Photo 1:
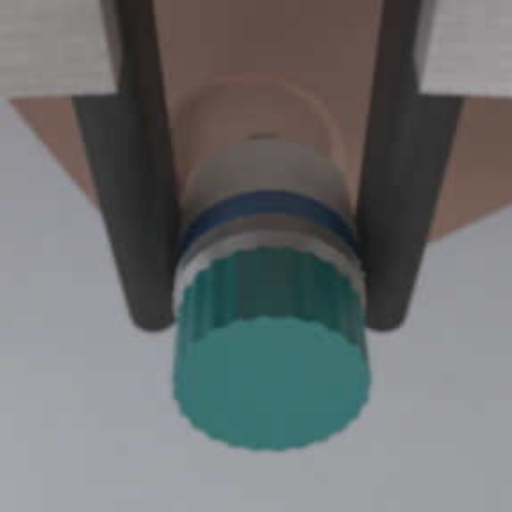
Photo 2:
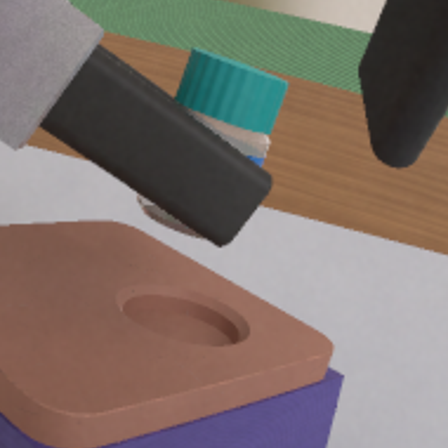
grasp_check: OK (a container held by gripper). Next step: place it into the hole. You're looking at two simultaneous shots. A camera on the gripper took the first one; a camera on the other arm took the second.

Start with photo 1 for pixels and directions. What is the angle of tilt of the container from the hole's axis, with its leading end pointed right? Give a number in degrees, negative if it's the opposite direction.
-1

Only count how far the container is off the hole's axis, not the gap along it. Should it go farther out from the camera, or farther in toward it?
Farther out from the camera, 4.9 mm.

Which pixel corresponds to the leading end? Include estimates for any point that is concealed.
x=266, y=196

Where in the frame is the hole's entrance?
x=249, y=161

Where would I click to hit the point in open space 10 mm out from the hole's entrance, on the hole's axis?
x=247, y=190

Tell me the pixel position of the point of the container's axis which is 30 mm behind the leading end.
x=270, y=340

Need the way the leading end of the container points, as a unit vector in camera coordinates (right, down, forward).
[-0.02, -0.71, 0.70]

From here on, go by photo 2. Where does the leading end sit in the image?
x=183, y=222

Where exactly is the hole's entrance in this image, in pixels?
x=183, y=313

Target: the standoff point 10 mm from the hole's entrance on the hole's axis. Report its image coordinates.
x=194, y=274

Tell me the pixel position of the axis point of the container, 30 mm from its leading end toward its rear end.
x=228, y=99

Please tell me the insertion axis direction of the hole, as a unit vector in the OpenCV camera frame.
[-0.22, 0.94, 0.27]

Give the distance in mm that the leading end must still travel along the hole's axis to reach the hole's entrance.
21.0 mm

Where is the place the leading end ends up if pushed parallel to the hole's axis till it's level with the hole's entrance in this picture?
x=161, y=305

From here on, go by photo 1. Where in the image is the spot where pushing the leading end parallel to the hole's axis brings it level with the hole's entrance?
x=266, y=136

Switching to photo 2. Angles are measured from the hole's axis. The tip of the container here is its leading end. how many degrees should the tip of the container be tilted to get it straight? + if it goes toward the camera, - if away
-3°

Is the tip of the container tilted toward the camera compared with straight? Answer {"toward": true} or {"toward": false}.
{"toward": true}
